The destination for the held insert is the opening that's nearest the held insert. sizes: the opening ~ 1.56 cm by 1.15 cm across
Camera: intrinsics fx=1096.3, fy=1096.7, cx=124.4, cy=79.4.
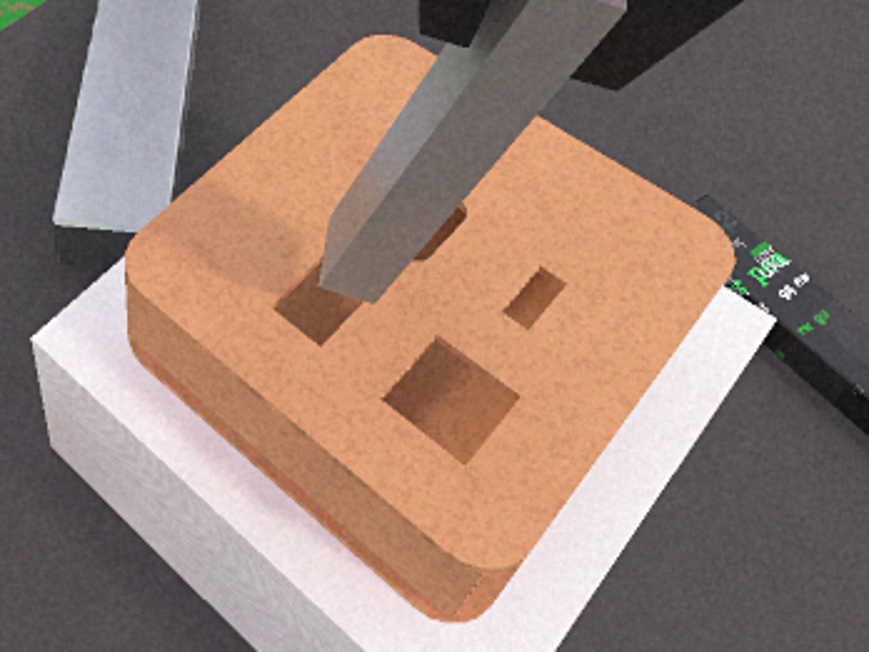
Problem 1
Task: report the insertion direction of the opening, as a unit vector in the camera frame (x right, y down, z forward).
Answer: [0.03, 0.67, 0.75]
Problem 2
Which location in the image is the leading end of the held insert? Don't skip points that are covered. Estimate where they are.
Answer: (349,261)
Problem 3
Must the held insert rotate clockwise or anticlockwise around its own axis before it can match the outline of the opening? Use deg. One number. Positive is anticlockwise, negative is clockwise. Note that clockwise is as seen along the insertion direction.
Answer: -31
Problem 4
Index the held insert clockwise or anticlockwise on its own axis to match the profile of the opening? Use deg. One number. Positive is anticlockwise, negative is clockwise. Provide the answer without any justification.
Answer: -31
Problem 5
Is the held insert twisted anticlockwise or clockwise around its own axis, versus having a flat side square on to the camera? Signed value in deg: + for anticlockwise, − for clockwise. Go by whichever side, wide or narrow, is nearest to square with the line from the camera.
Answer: 24
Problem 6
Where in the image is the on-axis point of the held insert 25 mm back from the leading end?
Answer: (404,190)
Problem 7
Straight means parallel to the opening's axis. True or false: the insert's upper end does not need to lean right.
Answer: true
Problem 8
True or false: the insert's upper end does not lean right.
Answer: false
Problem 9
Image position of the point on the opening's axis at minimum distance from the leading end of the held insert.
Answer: (329,261)
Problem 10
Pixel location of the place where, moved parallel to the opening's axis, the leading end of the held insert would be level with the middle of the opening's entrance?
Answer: (341,299)
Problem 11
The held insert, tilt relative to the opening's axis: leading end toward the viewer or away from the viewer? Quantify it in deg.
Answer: away, 2°
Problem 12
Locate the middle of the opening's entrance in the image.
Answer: (322,299)
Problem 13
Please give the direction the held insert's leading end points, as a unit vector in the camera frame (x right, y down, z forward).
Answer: [-0.17, 0.58, 0.80]
